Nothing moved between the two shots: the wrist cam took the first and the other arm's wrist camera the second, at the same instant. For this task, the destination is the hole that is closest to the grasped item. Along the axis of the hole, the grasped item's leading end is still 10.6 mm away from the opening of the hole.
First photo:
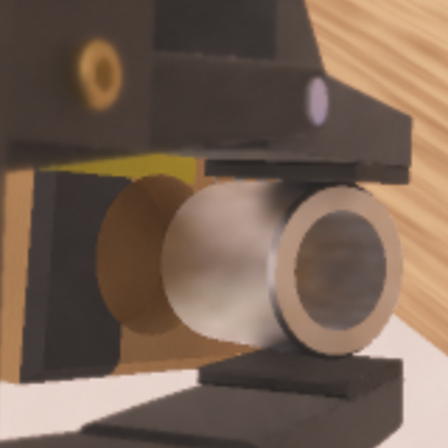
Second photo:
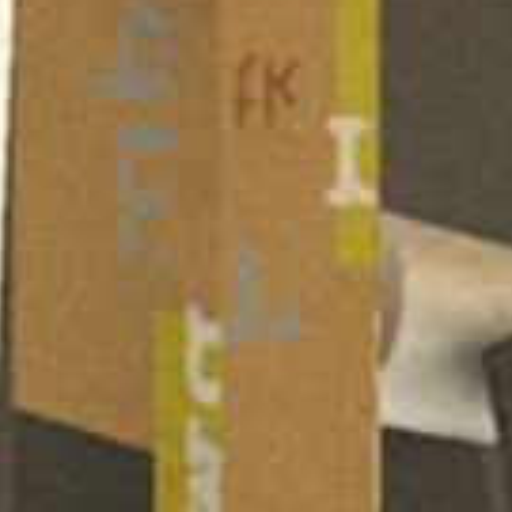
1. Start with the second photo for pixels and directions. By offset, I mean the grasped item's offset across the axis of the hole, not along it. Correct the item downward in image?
Yes
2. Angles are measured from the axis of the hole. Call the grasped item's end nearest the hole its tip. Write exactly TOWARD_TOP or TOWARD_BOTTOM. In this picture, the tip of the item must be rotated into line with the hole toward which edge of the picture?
TOWARD_BOTTOM
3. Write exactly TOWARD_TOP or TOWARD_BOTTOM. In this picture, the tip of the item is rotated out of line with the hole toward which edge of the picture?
TOWARD_TOP
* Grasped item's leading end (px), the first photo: (229, 260)
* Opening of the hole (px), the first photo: (158, 254)
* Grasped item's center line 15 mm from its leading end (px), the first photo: (289, 265)
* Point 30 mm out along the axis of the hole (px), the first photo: (312, 267)
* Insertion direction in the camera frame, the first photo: [-0.81, -0.02, 0.59]
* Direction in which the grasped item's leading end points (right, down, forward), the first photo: [-0.65, 0.00, 0.76]
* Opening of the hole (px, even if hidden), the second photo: (257, 354)
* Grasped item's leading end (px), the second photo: (331, 306)
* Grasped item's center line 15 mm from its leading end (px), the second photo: (428, 329)
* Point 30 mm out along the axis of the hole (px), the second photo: (459, 335)
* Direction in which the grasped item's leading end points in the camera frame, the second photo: [-0.83, -0.23, -0.51]
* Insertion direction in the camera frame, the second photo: [-0.85, 0.00, -0.53]
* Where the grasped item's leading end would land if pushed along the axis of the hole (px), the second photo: (255, 312)
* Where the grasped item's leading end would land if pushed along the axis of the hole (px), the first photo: (179, 256)
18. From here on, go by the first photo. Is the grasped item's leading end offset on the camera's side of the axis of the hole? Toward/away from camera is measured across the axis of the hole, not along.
No
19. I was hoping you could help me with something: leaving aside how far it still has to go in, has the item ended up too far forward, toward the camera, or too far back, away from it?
back
